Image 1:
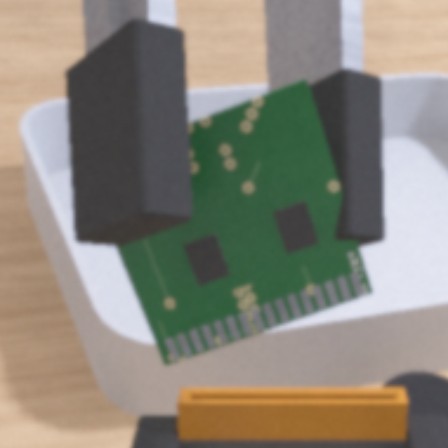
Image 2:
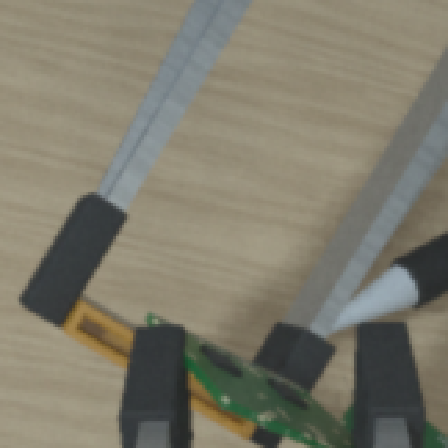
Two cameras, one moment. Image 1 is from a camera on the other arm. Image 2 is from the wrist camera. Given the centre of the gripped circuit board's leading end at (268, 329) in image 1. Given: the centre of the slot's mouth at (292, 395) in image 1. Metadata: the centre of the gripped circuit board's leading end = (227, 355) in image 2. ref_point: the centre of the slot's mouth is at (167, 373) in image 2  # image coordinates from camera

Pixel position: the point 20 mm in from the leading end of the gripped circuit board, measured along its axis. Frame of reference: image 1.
(222, 202)

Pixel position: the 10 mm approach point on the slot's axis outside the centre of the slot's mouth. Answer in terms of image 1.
(292, 339)

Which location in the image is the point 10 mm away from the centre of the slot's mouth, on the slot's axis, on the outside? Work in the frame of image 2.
(175, 384)

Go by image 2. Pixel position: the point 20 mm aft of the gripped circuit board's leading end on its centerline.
(279, 408)

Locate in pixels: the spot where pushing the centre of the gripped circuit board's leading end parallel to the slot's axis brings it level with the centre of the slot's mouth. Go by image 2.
(211, 341)

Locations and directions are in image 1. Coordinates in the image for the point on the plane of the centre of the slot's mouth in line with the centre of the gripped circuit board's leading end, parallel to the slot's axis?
(269, 418)

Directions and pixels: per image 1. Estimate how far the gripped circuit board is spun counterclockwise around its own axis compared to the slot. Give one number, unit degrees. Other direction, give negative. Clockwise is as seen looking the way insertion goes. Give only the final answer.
3

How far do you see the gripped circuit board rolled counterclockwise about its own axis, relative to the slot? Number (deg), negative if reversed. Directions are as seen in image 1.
3

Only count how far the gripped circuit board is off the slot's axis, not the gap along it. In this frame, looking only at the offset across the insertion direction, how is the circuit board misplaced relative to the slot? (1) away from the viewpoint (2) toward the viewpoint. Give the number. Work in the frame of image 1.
2

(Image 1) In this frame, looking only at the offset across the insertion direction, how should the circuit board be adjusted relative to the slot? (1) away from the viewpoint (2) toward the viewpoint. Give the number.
1

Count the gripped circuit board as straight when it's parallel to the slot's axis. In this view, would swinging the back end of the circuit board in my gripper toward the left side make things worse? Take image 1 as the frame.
Yes

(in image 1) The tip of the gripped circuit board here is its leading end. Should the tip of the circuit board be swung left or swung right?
It should be swung left.

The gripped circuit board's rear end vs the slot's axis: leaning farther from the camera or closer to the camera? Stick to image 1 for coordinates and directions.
farther

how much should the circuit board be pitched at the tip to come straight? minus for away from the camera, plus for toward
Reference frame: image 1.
-7°
